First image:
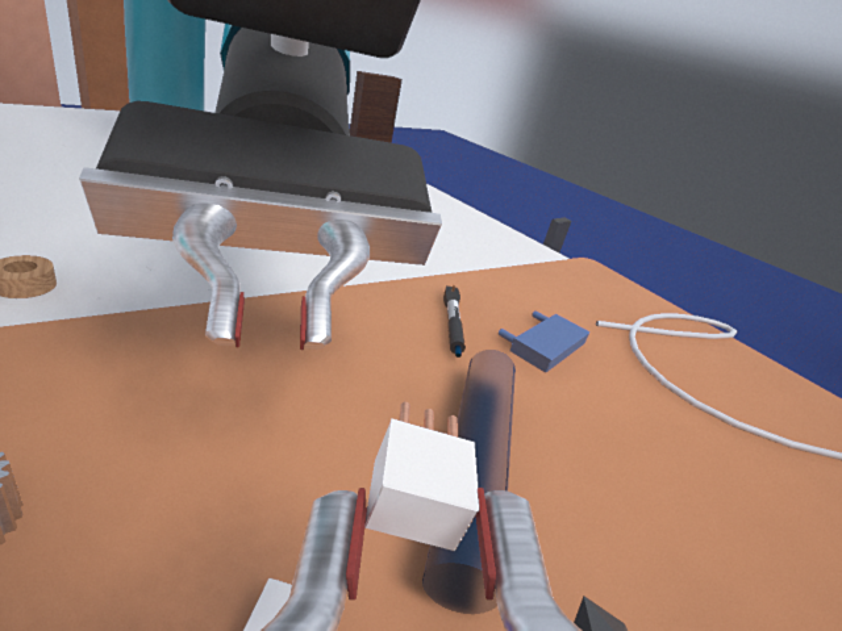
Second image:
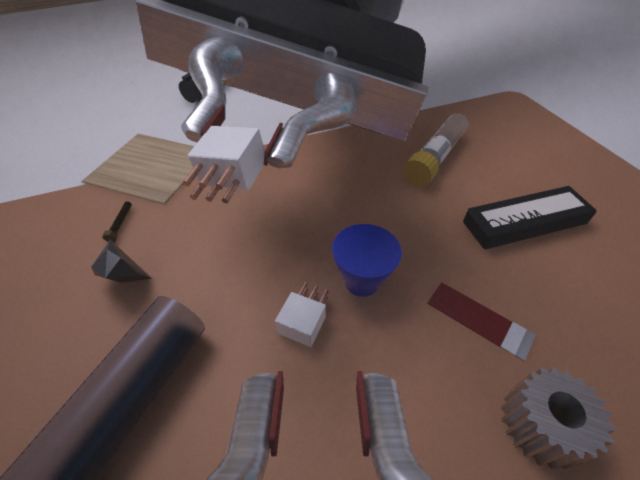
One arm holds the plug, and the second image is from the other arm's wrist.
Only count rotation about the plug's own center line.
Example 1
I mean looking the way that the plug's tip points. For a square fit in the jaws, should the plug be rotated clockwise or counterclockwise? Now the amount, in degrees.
Counterclockwise, 19°

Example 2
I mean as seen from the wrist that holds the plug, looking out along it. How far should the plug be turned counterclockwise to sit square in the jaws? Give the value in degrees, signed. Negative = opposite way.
19

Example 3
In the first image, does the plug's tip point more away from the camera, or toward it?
Away

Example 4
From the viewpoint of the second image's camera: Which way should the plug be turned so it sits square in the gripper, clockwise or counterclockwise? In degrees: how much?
Clockwise, 19°
